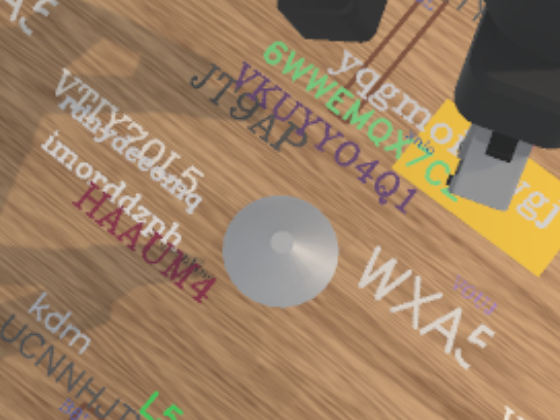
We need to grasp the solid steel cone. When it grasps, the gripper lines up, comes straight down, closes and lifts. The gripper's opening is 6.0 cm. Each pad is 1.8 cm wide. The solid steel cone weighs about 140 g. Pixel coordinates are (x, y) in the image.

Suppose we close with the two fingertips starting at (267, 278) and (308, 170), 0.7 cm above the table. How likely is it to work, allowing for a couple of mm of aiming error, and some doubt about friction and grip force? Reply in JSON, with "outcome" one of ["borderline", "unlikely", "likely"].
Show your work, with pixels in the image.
Way in: a finger hits the solid steel cone at (264, 278).
Answer: {"outcome": "unlikely"}
